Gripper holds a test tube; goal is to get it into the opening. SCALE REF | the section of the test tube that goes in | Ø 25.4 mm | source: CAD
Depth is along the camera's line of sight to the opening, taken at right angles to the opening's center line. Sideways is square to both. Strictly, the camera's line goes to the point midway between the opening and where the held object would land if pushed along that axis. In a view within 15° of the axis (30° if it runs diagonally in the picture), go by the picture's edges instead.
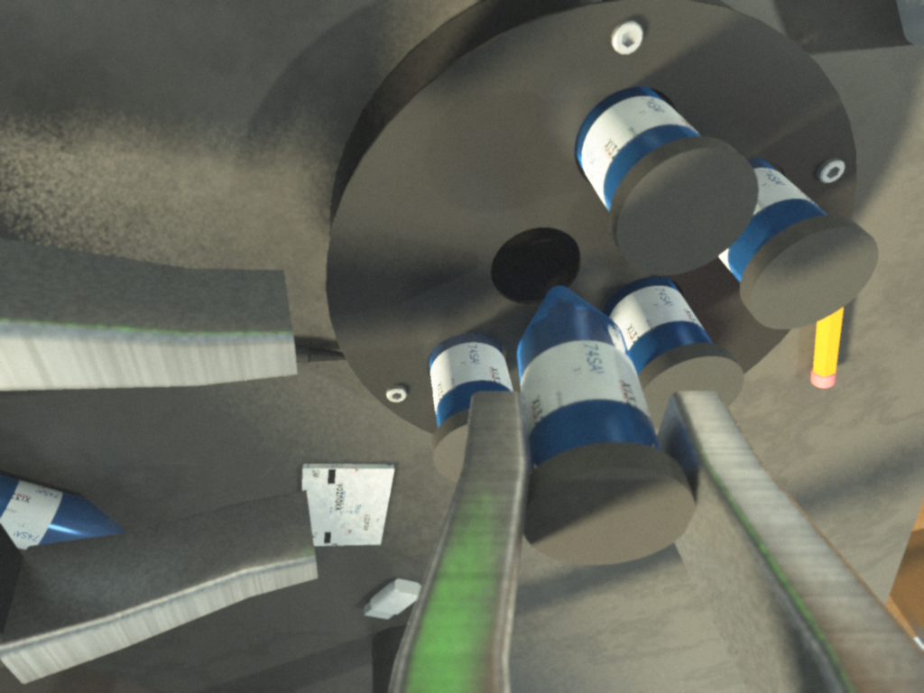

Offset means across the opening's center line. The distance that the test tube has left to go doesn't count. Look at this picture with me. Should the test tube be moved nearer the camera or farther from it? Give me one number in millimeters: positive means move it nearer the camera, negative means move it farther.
-5.1 mm

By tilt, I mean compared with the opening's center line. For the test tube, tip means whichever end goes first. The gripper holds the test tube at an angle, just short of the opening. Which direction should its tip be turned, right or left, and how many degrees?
Left, 6.1 degrees

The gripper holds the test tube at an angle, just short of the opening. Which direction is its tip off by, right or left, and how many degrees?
Right, 6.1 degrees

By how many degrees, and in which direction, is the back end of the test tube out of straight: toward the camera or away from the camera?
4.7°, toward the camera

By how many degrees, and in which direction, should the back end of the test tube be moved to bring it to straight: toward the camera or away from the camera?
4.7°, away from the camera

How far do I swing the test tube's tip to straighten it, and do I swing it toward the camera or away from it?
4.7°, toward the camera

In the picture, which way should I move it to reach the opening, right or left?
left

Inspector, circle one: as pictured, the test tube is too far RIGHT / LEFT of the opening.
Right

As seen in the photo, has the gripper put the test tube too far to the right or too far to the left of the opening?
It has put it too far to the right.
